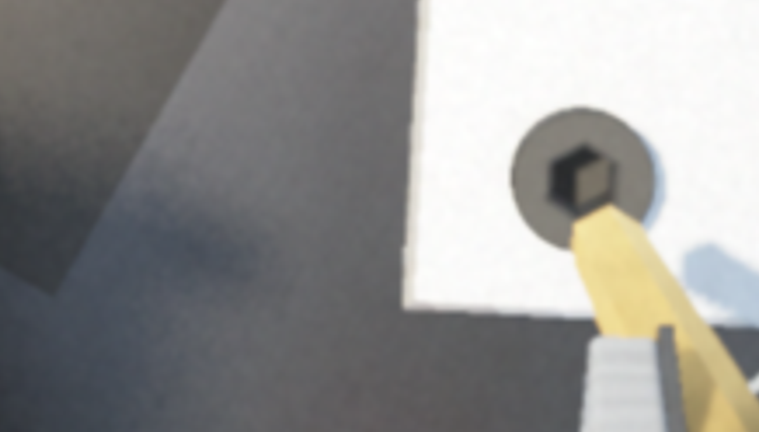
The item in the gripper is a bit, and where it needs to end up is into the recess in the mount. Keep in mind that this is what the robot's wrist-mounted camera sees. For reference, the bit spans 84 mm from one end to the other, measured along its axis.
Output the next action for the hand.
Twist the bit 2.1° clockwise, as seen from its rear end. Shift the bit 1 mm up in the image. Then push it straight in.
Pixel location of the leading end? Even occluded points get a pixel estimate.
(606, 244)
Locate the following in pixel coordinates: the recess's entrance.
(583, 183)
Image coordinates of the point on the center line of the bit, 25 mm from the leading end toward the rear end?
(637, 300)
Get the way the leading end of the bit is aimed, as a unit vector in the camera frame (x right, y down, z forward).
[-0.03, -0.19, 0.98]
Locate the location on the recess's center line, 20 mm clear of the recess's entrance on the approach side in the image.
(600, 214)
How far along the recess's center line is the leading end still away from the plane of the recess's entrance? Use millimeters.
Can't tell exactly when looking along the axis: probably 18 to 42 mm. A look from the side would help.
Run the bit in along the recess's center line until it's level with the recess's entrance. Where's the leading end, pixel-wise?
(583, 197)
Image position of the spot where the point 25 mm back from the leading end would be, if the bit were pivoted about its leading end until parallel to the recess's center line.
(634, 299)
